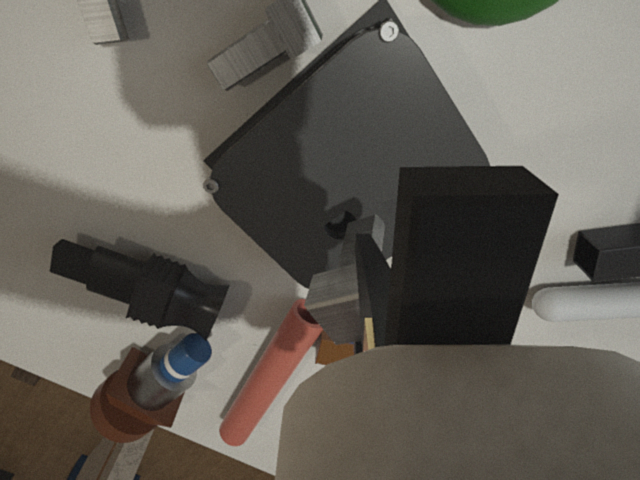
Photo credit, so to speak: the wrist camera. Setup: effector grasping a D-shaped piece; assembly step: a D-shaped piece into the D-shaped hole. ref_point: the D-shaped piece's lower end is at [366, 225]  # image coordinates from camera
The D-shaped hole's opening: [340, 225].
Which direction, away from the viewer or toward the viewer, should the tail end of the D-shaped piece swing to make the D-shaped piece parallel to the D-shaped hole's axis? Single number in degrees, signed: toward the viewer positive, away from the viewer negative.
8.8
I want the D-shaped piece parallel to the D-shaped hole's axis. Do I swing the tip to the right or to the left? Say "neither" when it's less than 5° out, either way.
Left
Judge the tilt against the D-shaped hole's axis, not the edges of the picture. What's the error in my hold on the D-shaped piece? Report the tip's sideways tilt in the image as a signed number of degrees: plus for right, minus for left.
12.1°
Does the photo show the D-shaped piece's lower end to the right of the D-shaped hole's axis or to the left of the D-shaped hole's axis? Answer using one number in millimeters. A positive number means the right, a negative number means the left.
10
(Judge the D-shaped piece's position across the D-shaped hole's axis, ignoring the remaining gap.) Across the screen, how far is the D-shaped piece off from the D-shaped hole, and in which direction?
10 mm to the right
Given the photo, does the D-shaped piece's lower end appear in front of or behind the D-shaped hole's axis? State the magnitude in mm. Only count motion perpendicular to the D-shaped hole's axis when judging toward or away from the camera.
11 mm in front
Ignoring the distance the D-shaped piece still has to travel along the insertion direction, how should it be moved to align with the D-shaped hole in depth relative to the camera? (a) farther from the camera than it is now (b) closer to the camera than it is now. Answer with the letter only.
a
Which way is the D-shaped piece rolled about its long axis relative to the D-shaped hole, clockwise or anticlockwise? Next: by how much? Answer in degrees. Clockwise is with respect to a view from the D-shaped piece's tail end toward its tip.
10.4° clockwise
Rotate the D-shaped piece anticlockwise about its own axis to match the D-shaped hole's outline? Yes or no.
Yes
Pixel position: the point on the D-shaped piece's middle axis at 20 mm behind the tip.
[359, 262]
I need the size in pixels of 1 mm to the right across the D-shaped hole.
2.3
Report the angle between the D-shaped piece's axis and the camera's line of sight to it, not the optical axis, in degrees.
38.5
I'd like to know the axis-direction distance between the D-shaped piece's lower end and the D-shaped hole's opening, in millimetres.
22
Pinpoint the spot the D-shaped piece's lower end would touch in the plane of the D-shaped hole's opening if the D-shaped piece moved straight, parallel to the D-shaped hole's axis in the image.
[361, 199]
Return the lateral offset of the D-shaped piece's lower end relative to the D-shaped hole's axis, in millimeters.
15
